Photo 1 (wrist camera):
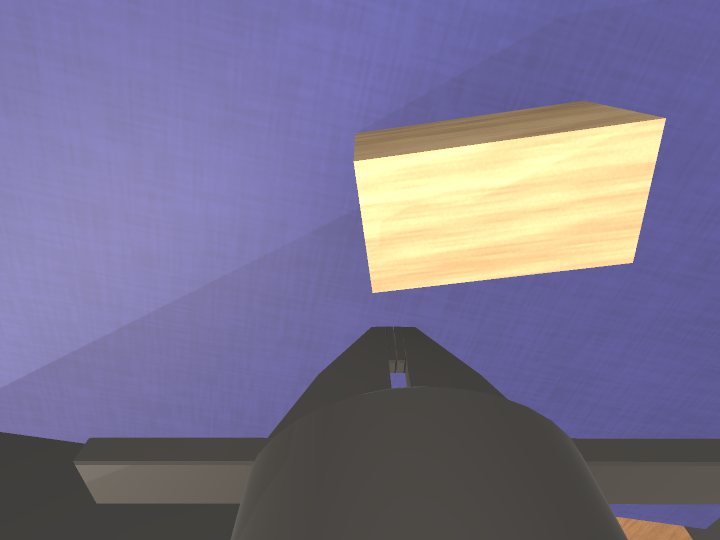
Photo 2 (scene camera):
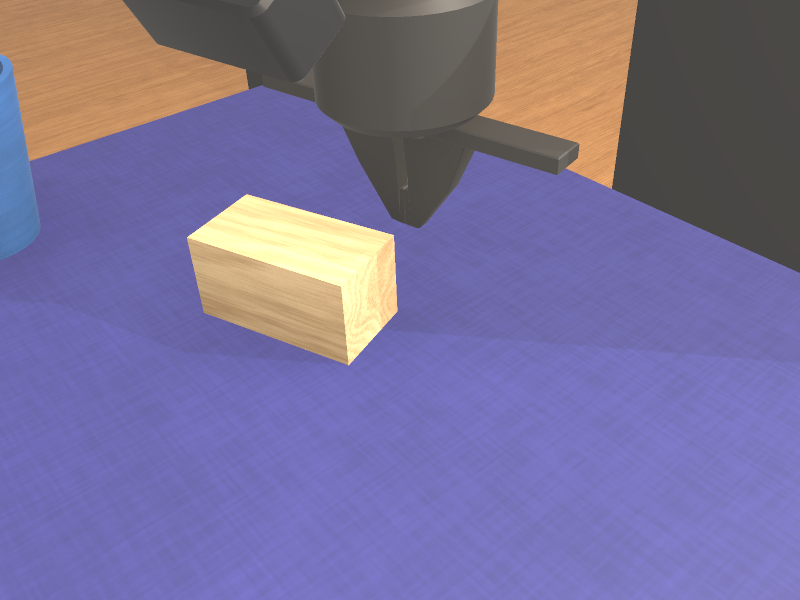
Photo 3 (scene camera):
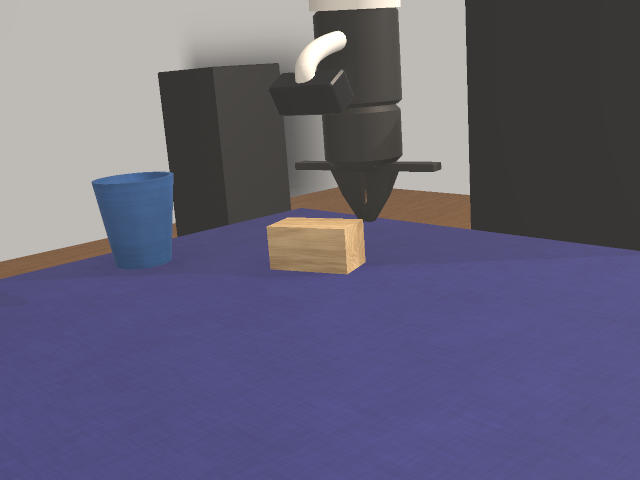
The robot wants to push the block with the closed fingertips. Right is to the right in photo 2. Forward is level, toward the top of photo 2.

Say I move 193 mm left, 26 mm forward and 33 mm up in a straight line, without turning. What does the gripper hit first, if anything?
The cup
